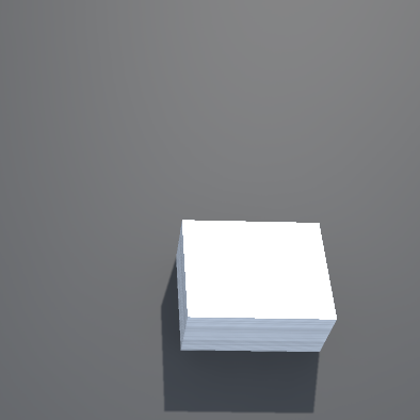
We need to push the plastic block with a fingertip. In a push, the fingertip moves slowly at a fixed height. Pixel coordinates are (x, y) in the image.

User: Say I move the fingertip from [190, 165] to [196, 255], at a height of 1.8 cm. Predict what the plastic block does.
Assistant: It slides, and turns counterclockwise by about 25° (seen from above).

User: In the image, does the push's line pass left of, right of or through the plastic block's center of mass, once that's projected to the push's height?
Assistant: Left of it

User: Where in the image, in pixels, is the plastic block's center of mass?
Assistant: [250, 285]

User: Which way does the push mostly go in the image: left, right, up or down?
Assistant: down
